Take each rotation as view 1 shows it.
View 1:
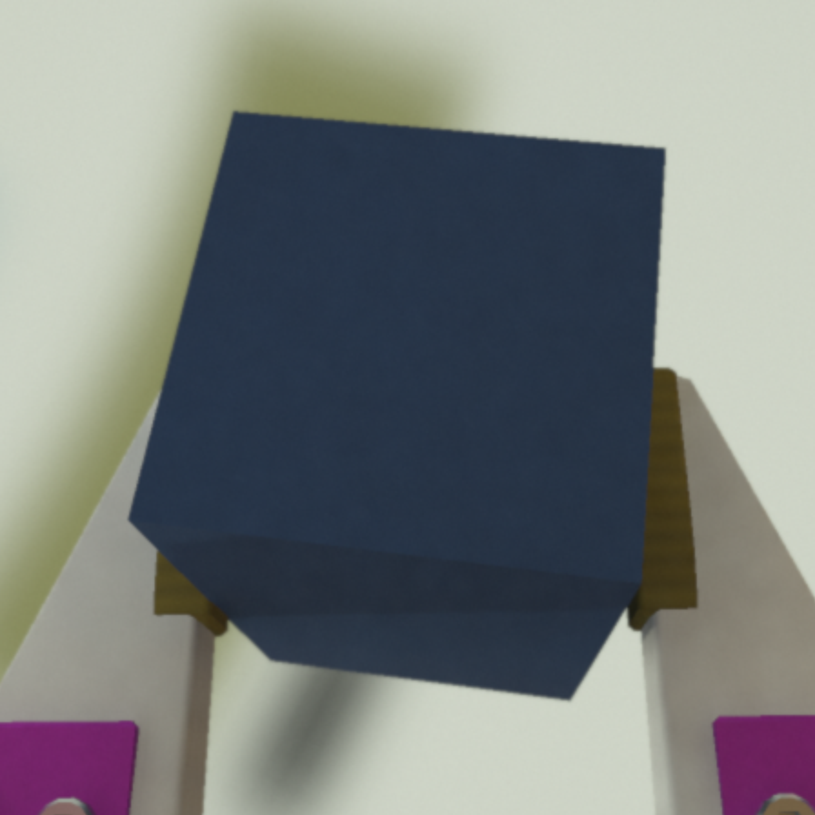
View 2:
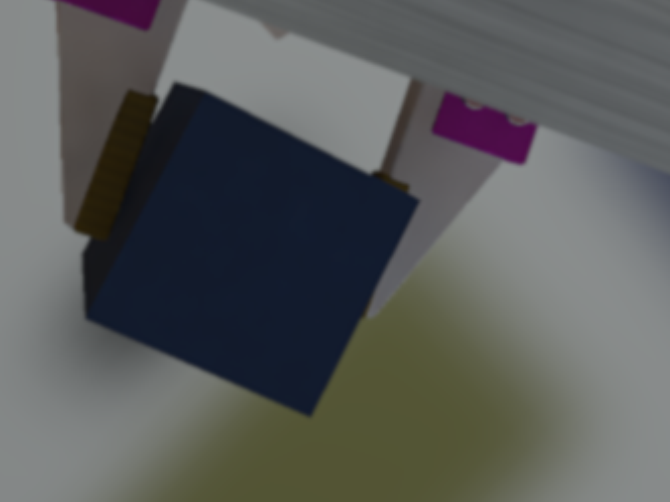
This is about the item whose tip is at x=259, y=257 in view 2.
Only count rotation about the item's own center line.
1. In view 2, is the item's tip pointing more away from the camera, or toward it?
toward
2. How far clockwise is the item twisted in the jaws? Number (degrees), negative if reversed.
8.0
